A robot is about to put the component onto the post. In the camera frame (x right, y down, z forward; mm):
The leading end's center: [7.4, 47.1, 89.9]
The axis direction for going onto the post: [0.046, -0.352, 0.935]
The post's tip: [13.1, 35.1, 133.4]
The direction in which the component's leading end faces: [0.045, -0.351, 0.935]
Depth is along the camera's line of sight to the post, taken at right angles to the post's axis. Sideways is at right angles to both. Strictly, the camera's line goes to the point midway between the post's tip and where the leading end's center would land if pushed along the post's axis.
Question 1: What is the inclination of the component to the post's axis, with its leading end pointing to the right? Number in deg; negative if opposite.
0

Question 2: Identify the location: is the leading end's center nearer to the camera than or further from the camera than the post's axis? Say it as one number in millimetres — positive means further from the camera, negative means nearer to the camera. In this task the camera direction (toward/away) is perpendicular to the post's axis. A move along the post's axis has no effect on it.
-4

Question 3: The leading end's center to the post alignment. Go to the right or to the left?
right
